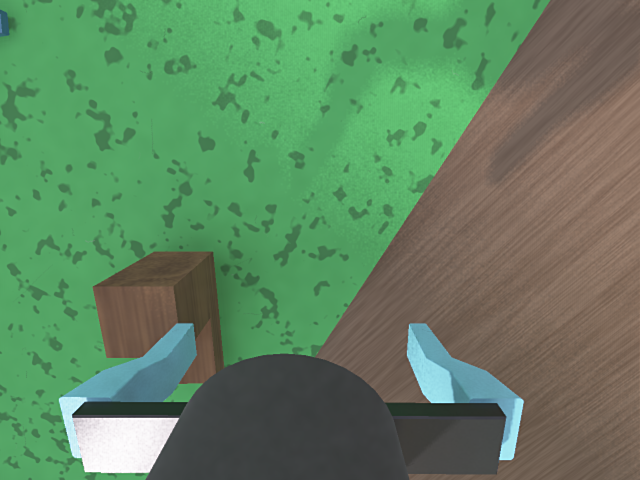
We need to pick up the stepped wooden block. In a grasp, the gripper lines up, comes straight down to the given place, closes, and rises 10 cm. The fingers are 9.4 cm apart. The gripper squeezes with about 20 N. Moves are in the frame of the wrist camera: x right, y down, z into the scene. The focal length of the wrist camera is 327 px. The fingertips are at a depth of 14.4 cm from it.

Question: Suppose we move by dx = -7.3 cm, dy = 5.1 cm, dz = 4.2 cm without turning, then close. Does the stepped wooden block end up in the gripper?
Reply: No

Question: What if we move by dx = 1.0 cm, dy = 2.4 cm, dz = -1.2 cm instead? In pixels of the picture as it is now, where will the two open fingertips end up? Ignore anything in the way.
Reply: [207, 407] and [440, 408]

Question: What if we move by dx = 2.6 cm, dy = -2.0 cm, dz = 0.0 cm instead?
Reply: [254, 295] and [468, 295]

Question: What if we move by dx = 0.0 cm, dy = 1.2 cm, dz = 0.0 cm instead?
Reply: [194, 366] and [407, 367]

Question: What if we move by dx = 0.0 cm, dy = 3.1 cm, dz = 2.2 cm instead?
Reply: [211, 387] and [396, 387]

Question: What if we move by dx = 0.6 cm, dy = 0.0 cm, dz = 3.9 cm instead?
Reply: [232, 318] and [399, 318]

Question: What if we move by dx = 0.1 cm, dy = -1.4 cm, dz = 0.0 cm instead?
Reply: [198, 309] and [411, 309]

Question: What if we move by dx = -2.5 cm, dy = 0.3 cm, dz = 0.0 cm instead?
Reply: [138, 346] and [351, 347]
